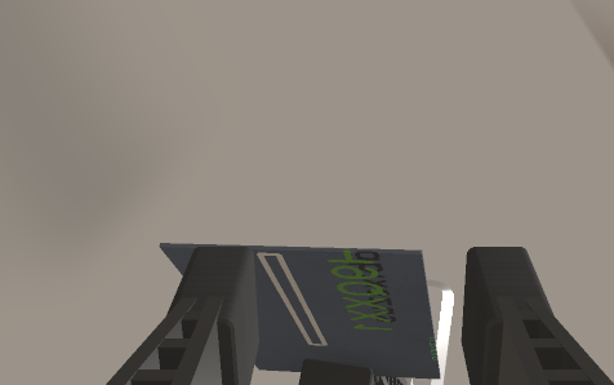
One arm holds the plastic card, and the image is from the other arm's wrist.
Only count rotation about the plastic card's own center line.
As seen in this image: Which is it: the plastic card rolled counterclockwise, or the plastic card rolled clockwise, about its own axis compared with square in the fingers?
counterclockwise

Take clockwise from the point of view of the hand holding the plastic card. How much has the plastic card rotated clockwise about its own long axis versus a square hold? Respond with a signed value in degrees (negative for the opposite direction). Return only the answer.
4

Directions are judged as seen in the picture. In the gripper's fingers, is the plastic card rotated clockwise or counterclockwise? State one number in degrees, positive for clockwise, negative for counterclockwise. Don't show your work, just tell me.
-4

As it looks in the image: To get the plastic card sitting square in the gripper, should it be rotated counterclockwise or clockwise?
clockwise
